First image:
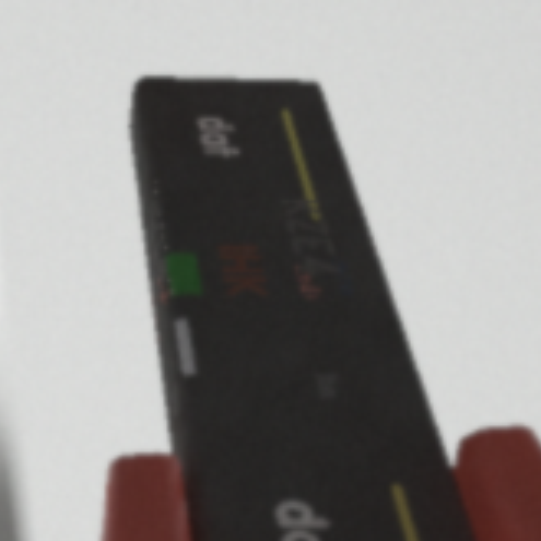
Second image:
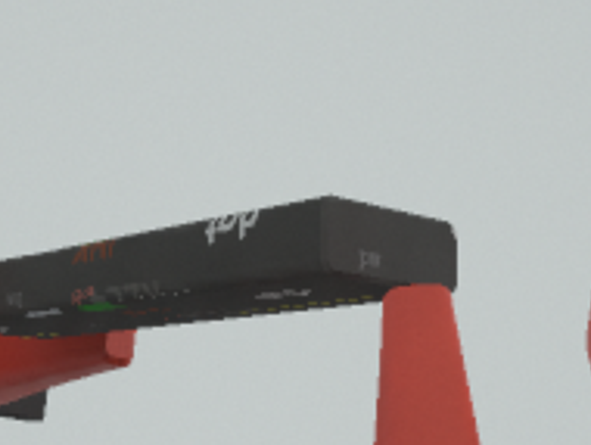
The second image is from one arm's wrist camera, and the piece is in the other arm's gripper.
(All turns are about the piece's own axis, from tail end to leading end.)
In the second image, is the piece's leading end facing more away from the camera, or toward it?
toward

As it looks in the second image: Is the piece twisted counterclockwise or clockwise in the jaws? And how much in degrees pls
counterclockwise, 7.2°
